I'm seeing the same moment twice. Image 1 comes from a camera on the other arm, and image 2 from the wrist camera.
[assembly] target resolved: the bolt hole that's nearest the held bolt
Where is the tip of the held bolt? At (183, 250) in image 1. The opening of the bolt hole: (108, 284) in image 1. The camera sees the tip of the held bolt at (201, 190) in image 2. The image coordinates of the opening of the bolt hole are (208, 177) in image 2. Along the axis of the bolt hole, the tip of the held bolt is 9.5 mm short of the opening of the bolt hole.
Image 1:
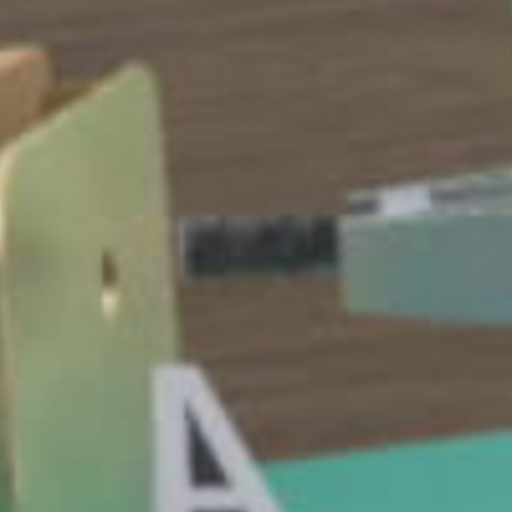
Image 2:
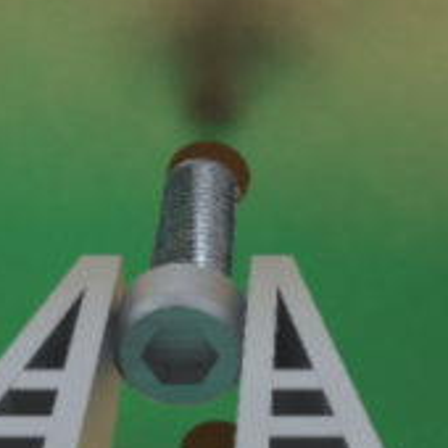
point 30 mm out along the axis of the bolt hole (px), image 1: (355, 274)
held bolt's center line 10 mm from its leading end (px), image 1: (266, 246)
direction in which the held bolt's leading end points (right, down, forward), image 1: [-0.99, 0.05, 0.16]
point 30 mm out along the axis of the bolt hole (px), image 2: (189, 332)
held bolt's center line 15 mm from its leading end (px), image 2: (191, 266)
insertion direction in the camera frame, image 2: [0.00, -0.46, 0.89]
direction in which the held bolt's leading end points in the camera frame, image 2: [0.00, -0.46, 0.89]
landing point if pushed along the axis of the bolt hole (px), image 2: (207, 146)
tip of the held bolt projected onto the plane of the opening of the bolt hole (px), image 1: (106, 253)

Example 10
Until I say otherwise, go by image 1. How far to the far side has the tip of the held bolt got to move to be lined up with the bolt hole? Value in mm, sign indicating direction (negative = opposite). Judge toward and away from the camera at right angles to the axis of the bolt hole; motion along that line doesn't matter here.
0.8

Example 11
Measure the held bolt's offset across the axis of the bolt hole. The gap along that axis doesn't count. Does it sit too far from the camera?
No.
